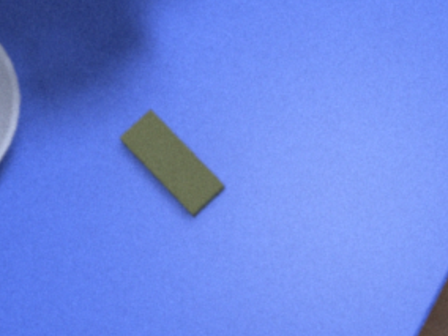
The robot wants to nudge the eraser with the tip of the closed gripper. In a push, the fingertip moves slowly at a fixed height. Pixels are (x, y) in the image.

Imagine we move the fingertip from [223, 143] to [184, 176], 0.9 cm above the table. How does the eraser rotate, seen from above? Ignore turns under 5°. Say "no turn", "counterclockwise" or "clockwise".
clockwise
